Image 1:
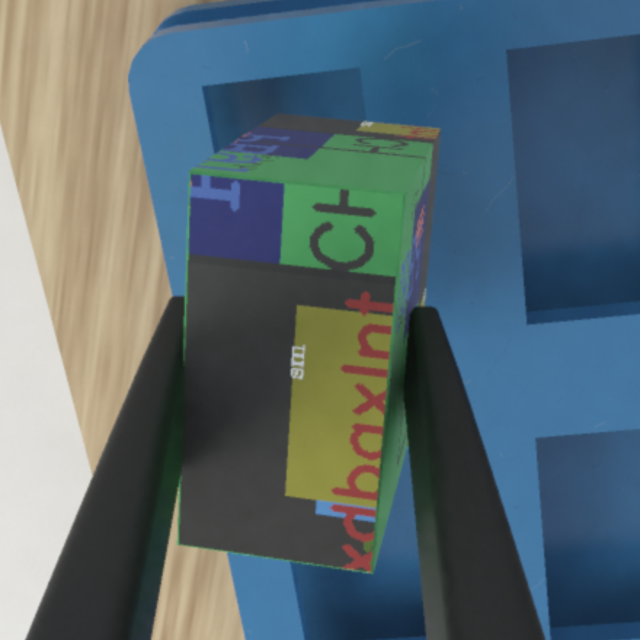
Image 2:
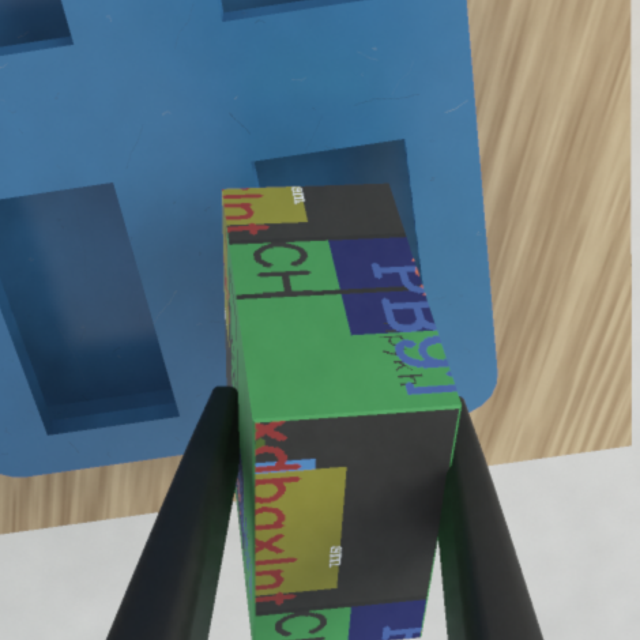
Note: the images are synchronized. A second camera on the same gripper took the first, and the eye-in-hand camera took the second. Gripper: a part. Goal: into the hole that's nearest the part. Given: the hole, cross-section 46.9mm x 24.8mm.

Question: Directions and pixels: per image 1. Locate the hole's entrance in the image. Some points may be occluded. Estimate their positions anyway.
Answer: [302, 217]

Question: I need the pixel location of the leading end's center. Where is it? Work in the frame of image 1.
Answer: [347, 272]

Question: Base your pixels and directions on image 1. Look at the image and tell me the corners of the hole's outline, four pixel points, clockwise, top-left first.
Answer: [201, 86], [359, 67], [394, 337], [250, 350]

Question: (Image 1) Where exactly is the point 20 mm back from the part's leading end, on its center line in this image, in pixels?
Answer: [325, 310]

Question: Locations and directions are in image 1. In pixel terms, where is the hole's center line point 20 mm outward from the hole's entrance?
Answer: [291, 267]

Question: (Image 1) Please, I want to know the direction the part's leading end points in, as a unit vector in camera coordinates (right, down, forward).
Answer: [0.16, -0.28, 0.95]

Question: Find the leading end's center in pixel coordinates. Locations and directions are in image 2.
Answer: [301, 310]

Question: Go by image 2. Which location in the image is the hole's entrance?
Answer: [348, 278]

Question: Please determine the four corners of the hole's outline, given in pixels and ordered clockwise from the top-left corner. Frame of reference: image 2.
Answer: [250, 161], [405, 138], [434, 380], [300, 399]

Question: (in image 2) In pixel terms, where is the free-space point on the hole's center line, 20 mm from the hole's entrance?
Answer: [354, 340]

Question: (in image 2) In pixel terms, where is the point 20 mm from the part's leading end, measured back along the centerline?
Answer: [318, 397]

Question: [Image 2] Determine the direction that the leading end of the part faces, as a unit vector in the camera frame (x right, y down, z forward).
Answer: [-0.17, -0.68, 0.72]

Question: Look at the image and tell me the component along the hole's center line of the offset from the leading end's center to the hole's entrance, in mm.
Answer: 15.0 mm

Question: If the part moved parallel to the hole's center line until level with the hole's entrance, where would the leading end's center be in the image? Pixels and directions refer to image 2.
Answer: [301, 264]

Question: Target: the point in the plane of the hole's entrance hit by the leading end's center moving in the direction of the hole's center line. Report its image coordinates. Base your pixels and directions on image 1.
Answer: [351, 234]

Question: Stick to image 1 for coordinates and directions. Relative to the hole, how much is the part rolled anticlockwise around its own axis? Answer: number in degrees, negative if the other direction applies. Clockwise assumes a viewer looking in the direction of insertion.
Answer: -11

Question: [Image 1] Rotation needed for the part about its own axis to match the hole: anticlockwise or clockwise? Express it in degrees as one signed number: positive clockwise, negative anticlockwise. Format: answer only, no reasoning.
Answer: -11

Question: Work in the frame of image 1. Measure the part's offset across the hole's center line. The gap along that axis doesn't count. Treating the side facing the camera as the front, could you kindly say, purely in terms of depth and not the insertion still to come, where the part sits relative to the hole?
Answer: Behind it

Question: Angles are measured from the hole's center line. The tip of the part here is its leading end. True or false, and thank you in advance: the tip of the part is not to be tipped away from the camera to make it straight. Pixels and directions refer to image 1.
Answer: True

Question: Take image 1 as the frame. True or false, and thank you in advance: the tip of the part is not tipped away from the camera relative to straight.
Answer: False

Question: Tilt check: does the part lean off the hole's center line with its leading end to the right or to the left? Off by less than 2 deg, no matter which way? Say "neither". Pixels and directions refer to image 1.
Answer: right

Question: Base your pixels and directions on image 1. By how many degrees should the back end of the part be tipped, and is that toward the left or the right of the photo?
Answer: 8°, toward the right.
